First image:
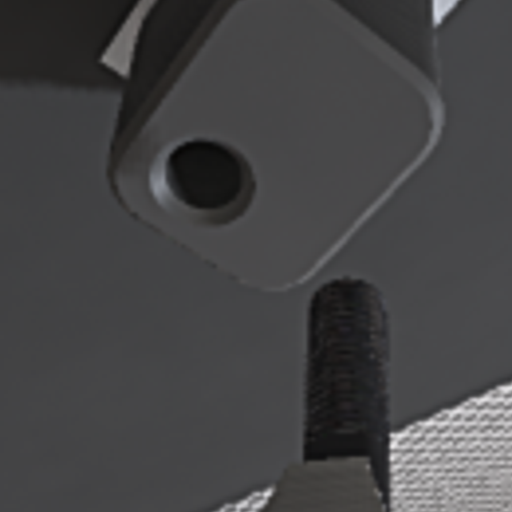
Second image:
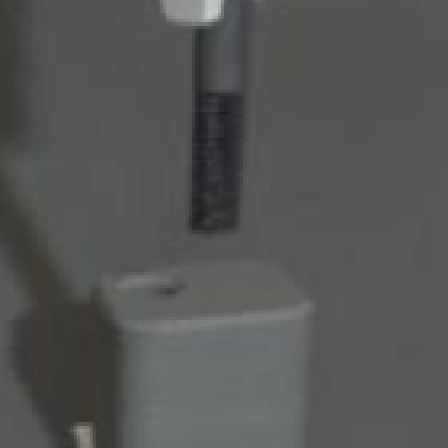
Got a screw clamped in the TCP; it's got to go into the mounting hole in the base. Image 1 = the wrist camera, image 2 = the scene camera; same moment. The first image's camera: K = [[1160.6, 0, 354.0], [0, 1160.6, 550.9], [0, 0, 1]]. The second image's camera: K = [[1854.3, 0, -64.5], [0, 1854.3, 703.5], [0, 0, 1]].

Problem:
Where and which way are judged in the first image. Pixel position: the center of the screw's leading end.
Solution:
(347, 308)
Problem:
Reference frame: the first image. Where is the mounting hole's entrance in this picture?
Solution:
(202, 183)
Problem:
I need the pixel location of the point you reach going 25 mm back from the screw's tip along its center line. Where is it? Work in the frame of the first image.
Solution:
(347, 426)
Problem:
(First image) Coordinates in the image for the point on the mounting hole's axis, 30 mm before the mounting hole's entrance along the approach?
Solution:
(185, 306)
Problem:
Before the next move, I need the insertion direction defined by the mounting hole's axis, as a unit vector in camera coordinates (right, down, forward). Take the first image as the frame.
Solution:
[0.00, -0.77, 0.63]
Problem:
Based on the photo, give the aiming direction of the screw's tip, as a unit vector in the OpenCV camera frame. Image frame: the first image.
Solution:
[0.00, -0.77, 0.63]
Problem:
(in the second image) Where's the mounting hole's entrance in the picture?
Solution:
(151, 286)
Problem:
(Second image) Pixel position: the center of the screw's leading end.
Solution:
(213, 228)
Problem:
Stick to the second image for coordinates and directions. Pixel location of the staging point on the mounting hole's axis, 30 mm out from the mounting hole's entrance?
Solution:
(154, 159)
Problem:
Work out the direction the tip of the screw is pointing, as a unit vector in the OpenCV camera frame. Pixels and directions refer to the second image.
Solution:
[0.04, 0.84, 0.54]
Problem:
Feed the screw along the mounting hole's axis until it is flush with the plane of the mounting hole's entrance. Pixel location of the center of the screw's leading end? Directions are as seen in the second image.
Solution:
(210, 316)
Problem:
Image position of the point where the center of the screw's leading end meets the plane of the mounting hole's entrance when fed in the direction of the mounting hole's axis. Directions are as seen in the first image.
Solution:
(347, 226)
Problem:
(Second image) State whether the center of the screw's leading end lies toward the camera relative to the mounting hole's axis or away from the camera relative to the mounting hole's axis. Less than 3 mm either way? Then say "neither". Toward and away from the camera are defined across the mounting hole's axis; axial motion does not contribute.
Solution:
Toward
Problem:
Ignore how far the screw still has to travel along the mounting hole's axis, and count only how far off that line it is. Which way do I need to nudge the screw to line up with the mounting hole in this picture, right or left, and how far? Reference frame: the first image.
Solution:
Left, 23.2 mm
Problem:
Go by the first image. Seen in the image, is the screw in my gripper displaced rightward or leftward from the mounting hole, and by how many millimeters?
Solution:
Rightward, 23.2 mm
